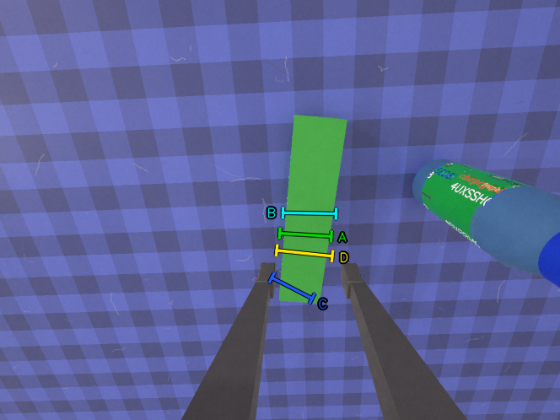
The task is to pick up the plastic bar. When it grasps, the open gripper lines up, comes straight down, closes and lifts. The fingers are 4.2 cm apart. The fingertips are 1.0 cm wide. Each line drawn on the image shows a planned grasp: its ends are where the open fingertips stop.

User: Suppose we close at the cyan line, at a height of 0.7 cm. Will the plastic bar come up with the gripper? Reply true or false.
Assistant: true
